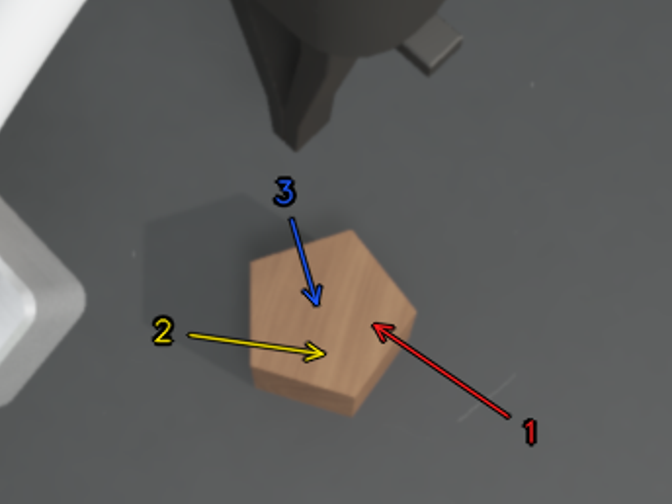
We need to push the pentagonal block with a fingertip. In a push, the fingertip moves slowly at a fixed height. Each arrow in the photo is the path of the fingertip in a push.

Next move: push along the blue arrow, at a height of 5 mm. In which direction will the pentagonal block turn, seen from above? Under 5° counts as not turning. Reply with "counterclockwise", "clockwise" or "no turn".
no turn
